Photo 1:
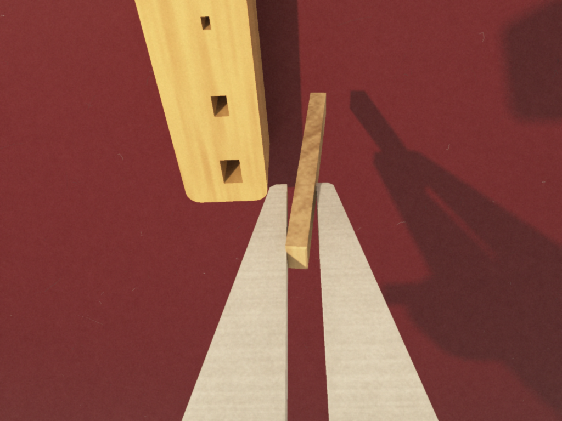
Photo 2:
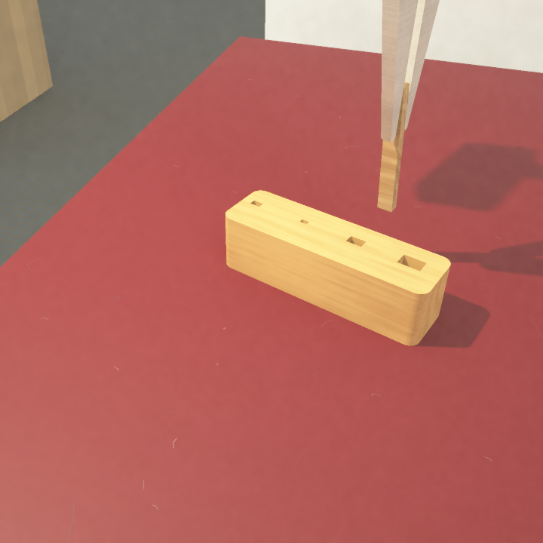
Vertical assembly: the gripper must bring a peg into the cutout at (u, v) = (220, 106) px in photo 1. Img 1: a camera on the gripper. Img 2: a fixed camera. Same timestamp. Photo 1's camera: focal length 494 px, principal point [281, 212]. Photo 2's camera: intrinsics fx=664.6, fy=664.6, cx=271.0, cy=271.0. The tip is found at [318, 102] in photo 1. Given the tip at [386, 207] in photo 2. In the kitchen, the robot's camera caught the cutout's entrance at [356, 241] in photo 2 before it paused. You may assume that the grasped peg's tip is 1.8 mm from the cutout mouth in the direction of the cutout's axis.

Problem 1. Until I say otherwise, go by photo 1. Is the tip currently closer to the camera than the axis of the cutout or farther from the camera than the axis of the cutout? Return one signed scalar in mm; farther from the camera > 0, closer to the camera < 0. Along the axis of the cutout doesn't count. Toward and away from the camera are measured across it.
-5.4
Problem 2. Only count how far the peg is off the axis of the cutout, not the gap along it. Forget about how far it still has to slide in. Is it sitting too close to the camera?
Yes
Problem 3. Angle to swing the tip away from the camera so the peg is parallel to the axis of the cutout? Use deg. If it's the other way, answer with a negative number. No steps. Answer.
1
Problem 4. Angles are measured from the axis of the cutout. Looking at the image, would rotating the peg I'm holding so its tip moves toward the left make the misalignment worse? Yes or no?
No
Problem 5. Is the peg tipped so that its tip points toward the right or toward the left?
Its tip points toward the right.
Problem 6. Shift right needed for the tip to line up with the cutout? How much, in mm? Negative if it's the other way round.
-35.7
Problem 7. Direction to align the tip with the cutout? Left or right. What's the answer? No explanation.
left
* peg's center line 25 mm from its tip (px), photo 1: [312, 144]
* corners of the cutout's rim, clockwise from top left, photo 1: [210, 96], [226, 95], [229, 116], [214, 116]
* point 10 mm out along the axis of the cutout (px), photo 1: [217, 121]
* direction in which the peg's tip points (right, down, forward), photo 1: [0.13, -0.70, 0.71]
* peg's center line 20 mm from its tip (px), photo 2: [389, 177]
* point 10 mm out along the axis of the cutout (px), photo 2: [358, 225]
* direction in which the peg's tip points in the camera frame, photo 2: [0.04, 0.73, 0.68]
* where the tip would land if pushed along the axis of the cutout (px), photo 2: [386, 210]
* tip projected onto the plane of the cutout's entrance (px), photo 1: [318, 99]
